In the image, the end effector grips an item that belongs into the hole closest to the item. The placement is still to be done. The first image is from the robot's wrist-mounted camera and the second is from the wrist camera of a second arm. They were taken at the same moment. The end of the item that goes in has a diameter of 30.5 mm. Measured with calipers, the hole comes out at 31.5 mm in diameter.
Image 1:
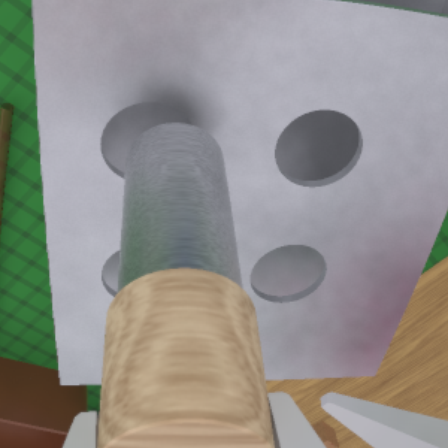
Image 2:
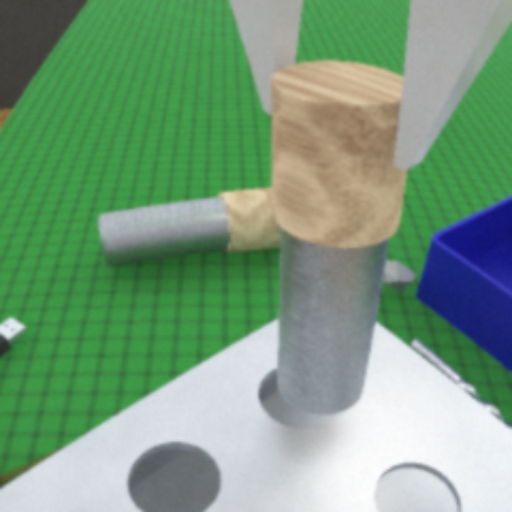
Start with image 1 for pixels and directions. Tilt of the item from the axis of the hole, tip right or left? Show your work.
Tip at (174, 161)
50 mm back along its center line: (179, 268)
If it were straight, that would be at (192, 267)
The difference has a component of 13.2 px left
At about 3.95 px/mm, that's 13.2 / 3.95 = 3.3 mm
Its tail end leans asin(3.3 / 50) = 4° that way, so its tip points right
Answer: right
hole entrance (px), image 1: (148, 144)
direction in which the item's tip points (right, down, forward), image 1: [-0.01, -0.73, 0.68]
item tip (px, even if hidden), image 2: (320, 385)
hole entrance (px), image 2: (300, 395)
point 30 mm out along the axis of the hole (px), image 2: (309, 337)
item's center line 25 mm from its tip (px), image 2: (325, 332)
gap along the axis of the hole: 11.6 mm
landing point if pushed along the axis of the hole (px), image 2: (316, 406)
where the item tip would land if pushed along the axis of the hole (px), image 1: (171, 143)
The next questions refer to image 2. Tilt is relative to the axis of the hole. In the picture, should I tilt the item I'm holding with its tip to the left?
Yes
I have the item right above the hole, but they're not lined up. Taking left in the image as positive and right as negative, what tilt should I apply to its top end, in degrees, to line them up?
-3°
